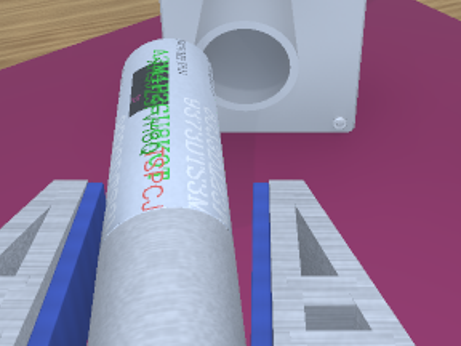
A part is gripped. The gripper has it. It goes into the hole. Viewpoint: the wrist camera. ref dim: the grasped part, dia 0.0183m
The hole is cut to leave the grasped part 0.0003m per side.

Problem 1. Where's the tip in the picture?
(167, 75)
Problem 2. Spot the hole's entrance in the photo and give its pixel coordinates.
(244, 67)
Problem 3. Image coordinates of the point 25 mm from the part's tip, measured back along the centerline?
(167, 167)
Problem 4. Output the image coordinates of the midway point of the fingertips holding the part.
(181, 214)
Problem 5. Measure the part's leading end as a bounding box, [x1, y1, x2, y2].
[122, 37, 211, 110]
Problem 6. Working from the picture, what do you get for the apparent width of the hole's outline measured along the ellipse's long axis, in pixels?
90
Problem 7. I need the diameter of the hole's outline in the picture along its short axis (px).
75
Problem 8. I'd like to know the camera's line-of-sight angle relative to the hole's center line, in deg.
35
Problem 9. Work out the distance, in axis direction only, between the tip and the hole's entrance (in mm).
1.4
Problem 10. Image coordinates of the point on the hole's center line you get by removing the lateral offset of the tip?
(244, 71)
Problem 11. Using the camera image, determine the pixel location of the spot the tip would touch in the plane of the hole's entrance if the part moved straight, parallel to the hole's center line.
(168, 71)
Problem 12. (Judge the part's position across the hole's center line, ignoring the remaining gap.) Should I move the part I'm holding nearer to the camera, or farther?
I should move it nearer.
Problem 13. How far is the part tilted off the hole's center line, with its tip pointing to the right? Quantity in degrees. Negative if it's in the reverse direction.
-9
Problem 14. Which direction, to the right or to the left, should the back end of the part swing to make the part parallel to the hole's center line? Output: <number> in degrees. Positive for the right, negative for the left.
-9
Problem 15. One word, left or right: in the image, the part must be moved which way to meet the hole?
right
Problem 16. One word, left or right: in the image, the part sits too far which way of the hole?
left
